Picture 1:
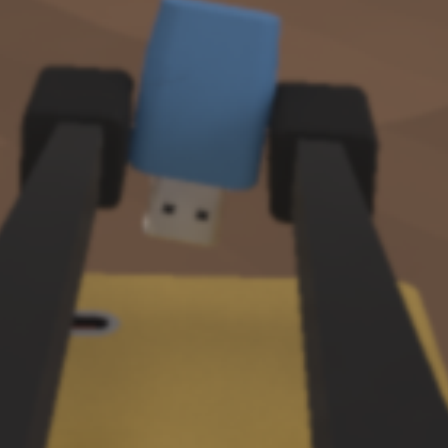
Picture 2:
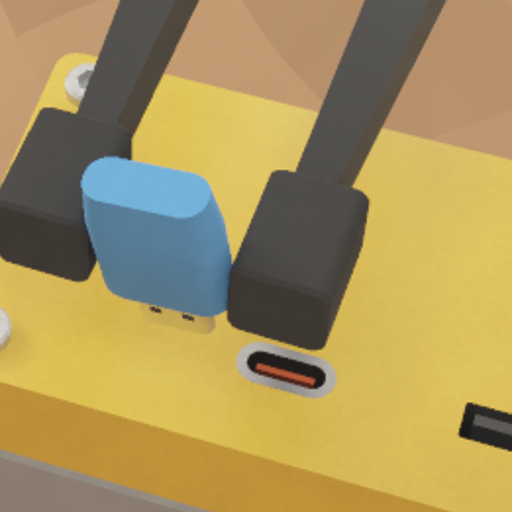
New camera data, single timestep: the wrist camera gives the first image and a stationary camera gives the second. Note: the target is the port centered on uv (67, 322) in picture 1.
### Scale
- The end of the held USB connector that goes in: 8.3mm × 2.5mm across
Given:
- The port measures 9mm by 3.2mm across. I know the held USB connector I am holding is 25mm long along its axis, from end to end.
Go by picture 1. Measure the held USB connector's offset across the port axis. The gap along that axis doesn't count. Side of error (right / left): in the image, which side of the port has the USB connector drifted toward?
Right
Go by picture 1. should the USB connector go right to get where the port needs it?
no
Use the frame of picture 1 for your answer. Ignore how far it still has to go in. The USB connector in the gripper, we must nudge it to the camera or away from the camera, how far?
To the camera, 2.6 mm.
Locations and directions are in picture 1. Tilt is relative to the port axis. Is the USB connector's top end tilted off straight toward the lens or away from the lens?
Away from the lens, 6.1 degrees.
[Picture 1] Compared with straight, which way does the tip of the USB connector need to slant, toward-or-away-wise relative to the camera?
Away from the camera
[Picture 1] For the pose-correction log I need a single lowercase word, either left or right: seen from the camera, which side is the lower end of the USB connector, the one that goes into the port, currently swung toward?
left
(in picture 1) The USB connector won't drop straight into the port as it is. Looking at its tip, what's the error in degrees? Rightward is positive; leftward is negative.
-8.7°
